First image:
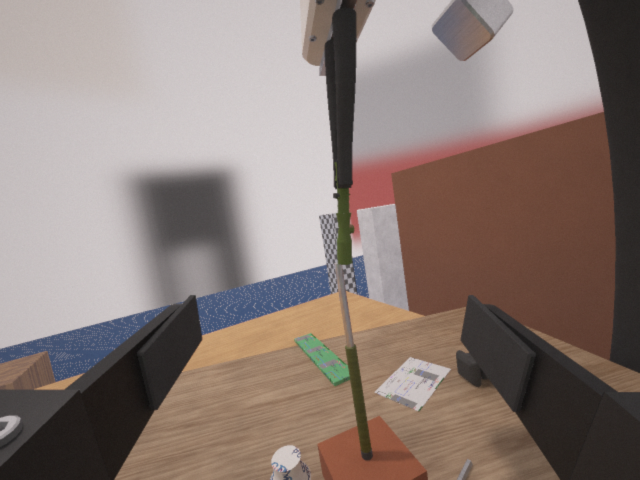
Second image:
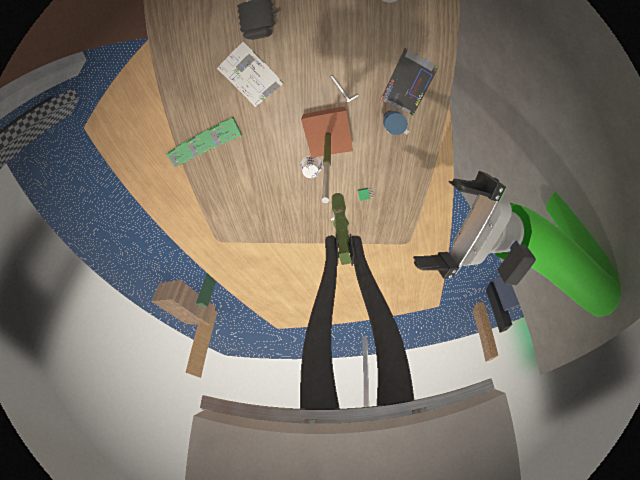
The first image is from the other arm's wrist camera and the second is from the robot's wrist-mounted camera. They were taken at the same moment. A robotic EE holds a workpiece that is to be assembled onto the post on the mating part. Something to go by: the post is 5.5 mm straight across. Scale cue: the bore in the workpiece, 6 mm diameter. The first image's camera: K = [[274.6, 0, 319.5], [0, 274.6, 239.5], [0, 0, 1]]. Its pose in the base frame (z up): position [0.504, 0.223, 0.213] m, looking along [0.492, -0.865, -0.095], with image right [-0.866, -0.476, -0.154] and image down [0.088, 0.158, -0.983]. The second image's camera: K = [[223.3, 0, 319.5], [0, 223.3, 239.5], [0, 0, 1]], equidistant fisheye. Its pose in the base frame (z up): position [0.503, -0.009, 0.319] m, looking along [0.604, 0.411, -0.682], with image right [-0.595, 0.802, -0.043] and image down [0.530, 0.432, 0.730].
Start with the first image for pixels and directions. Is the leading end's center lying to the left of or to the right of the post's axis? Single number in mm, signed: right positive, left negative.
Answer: +4.7

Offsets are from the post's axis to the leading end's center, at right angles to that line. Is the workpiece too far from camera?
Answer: No

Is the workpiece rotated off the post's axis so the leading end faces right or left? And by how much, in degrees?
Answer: 7° left

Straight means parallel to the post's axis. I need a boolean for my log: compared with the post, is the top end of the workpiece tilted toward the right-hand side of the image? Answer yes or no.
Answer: yes

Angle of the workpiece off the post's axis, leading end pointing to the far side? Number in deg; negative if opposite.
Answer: +1

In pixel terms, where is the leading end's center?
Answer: (344, 263)

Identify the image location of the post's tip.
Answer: (337, 262)

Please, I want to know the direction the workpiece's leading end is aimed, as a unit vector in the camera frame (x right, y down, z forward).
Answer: [0.04, 0.99, 0.12]

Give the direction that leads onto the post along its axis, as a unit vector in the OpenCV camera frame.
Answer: [0.15, 0.98, 0.09]

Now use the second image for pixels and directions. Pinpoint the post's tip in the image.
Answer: (325, 200)

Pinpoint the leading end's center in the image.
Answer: (337, 198)

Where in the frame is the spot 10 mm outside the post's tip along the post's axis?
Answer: (325, 208)

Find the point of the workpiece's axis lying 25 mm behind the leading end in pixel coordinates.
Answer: (340, 216)

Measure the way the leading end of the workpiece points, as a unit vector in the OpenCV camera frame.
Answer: [0.00, -0.65, 0.76]

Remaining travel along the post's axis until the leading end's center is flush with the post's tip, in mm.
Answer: 0.7 mm

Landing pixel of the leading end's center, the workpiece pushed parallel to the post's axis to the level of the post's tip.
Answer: (337, 197)

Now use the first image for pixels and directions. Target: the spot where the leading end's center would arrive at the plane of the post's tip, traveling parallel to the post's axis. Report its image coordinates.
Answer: (345, 264)
